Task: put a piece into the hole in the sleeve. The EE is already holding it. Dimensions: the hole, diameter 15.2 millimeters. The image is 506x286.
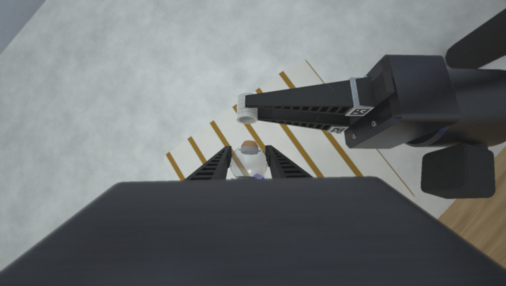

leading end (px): [250, 142]
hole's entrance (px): [247, 120]
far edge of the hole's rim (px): [247, 123]
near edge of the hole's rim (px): [247, 116]
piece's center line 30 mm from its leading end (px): [247, 177]
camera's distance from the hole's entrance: 19.2 cm
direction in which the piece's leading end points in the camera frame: [0.05, -0.96, 0.28]
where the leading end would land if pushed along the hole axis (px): [250, 116]
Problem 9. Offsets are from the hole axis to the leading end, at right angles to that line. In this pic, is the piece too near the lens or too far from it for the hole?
Too near
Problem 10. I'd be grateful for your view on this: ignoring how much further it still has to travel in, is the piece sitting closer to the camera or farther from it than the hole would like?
closer
